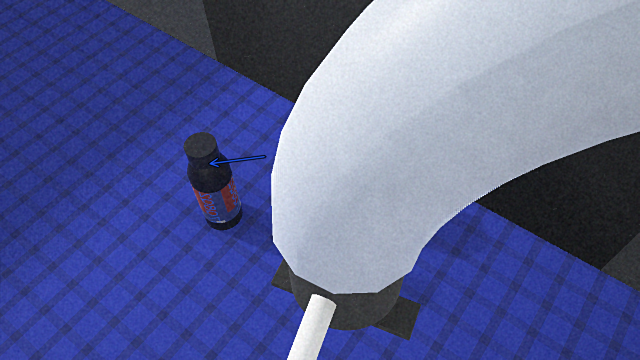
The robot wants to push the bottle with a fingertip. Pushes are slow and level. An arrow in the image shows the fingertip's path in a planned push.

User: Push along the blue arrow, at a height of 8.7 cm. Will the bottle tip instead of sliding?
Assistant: Yes

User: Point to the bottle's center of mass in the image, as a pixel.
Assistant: (214, 186)
